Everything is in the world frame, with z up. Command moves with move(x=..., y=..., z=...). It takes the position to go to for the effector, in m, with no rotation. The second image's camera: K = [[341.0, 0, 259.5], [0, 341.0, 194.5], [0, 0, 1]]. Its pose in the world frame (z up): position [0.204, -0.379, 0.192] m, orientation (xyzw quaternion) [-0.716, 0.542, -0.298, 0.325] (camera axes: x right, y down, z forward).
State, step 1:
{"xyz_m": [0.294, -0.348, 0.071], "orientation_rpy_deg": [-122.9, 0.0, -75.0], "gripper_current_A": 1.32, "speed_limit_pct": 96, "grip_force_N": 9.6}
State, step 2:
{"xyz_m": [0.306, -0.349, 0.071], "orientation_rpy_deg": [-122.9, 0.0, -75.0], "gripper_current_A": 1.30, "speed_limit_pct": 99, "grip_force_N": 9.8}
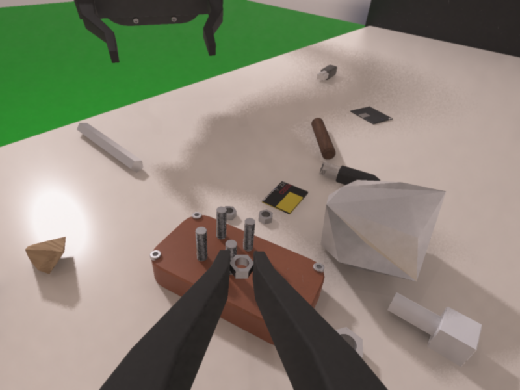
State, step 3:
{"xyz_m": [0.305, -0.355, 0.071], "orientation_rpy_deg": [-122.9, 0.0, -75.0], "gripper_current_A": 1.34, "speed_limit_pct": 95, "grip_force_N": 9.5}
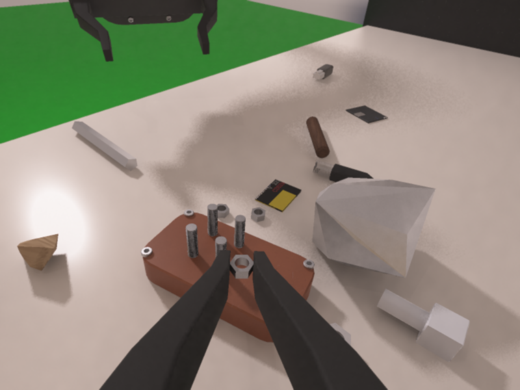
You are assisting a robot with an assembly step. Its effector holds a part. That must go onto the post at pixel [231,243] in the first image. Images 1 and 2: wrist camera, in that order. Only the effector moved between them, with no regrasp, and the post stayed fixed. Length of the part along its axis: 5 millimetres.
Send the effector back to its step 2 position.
move(x=0.306, y=-0.349, z=0.071)
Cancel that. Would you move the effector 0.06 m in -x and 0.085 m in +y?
move(x=0.245, y=-0.270, z=0.071)
